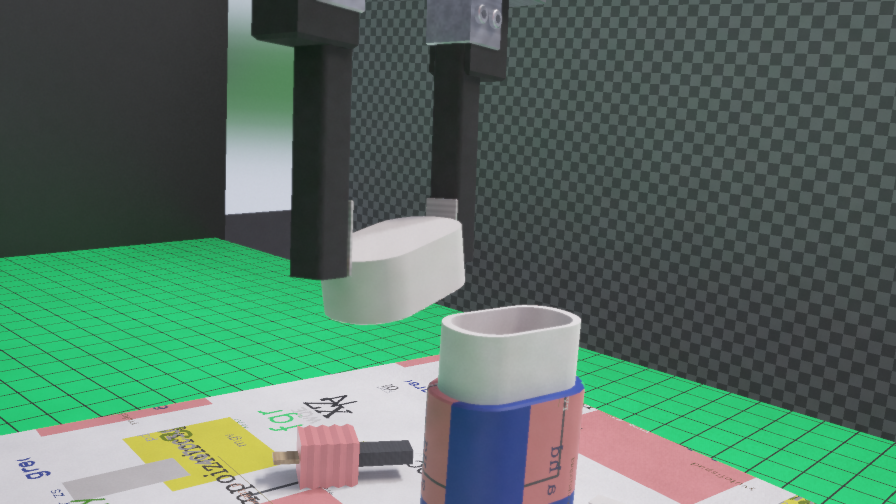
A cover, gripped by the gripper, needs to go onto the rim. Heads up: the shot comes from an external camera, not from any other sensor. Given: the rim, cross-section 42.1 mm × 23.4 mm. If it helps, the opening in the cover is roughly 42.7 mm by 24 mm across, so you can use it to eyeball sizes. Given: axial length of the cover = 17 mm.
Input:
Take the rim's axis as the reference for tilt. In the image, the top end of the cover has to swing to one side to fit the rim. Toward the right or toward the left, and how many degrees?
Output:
Toward the right, 7°

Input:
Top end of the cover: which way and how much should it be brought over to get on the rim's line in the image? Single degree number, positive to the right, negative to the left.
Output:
7°

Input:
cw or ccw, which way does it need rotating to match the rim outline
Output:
cw

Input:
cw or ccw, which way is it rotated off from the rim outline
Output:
ccw

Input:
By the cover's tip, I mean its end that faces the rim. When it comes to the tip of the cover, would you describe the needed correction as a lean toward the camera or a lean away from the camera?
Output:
Toward

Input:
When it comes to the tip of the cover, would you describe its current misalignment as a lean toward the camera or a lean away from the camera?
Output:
Away

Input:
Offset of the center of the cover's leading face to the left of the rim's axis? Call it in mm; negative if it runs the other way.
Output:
32

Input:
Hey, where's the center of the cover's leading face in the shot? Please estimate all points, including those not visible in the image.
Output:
(397, 295)

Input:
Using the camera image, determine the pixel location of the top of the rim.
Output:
(512, 319)

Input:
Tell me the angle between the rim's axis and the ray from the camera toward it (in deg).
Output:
75°

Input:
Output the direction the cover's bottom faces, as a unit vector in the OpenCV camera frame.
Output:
[0.07, 0.96, 0.28]

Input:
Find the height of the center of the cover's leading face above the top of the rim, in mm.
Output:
5 mm

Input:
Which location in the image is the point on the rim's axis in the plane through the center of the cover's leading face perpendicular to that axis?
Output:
(514, 303)

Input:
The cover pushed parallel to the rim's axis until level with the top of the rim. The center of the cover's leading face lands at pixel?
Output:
(396, 312)
